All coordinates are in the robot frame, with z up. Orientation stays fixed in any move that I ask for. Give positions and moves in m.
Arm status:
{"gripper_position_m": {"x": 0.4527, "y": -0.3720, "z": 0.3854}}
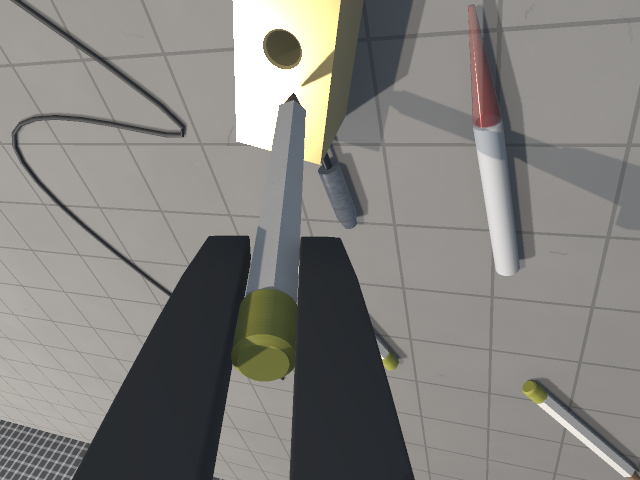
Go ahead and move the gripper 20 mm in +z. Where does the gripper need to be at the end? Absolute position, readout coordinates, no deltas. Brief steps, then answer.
Now at {"x": 0.4527, "y": -0.3720, "z": 0.3854}
Move by {"x": 0.0000, "y": 0.0000, "z": 0.0200}
x: 0.4527 + 0.0000 = 0.4527
y: -0.3720 + 0.0000 = -0.3720
z: 0.3854 + 0.0200 = 0.4054
Answer: {"x": 0.4527, "y": -0.3720, "z": 0.4054}
